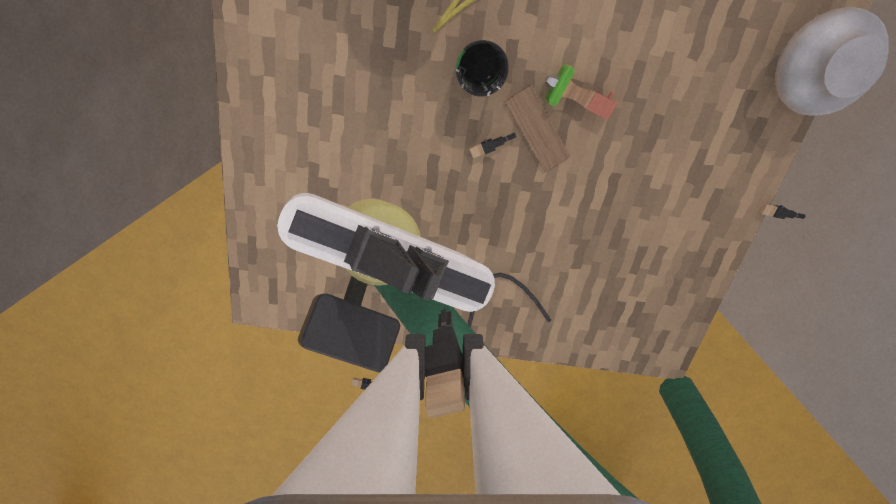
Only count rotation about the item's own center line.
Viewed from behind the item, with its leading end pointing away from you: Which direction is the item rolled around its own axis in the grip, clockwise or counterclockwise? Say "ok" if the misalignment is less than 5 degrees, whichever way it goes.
counterclockwise

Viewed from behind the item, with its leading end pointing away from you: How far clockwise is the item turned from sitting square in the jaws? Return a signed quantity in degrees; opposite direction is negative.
-17

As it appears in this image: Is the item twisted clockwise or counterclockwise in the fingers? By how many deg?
counterclockwise, 17 degrees

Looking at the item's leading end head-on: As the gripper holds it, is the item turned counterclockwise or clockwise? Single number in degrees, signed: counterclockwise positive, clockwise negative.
-17
